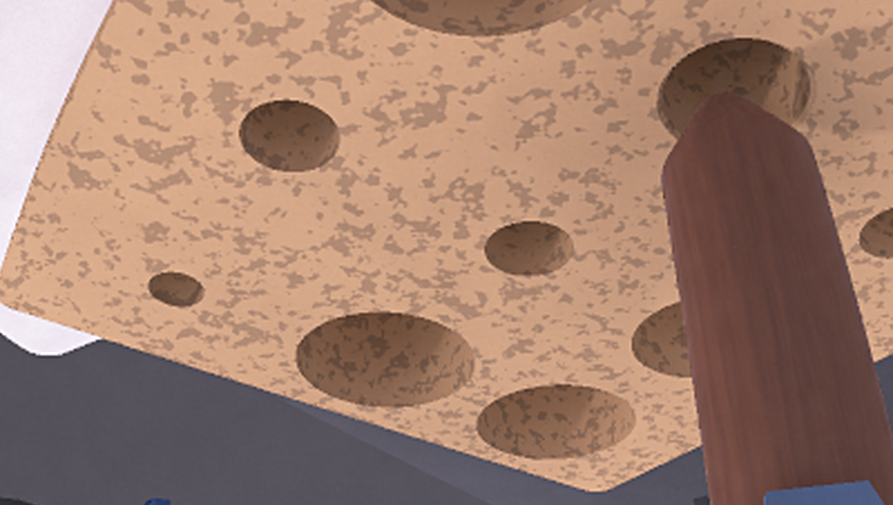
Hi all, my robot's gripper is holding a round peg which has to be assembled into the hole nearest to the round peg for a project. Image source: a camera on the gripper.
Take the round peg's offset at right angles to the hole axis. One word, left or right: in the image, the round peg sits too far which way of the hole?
left

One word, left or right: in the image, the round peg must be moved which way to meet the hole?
right
